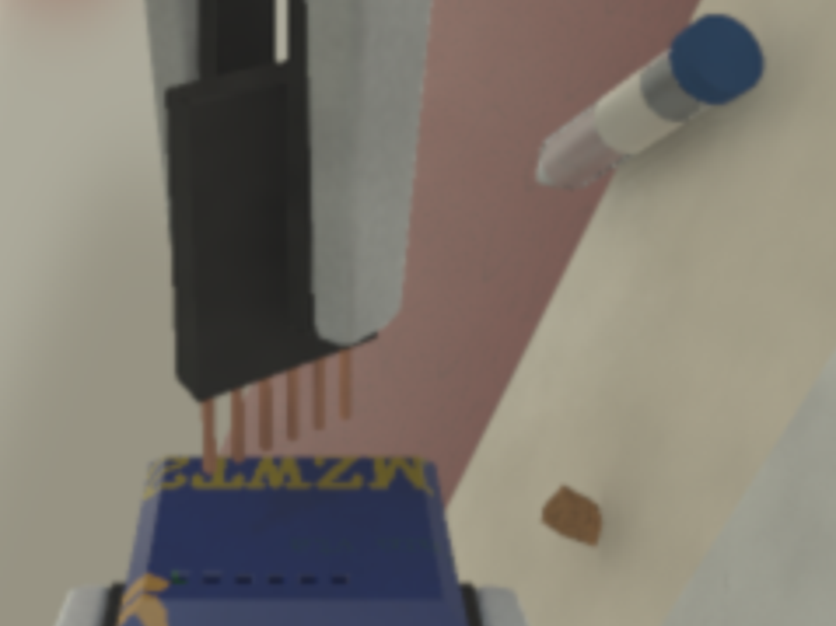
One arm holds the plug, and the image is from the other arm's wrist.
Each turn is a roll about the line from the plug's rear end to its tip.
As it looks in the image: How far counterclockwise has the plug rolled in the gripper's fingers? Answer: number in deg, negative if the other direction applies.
-17.1
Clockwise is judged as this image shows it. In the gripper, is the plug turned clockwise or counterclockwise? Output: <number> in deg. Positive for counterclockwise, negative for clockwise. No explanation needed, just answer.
-17.1
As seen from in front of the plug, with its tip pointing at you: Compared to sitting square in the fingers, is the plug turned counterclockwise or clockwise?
counterclockwise
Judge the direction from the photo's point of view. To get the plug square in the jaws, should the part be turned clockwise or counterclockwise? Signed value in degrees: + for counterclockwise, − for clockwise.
17.1
